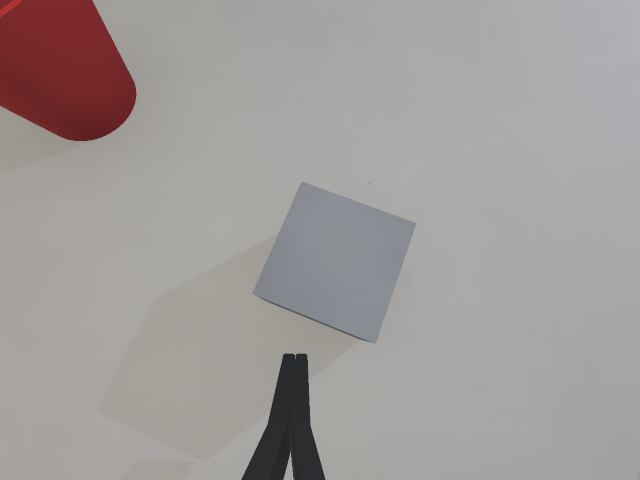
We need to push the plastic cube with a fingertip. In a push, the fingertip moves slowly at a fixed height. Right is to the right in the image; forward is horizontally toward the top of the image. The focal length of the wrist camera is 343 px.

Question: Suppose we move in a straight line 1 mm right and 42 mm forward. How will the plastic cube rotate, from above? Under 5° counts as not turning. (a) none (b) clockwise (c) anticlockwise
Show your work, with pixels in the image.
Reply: The push goes from (295, 369) to (300, 265).
In the image, it goes mostly up.
The center of mass is at (334, 268). Projected to the push's height, it's at (335, 262).
The push's line passes left of the center of mass.
Pushing up, left of the center of mass, turns it clockwise.
Answer: b
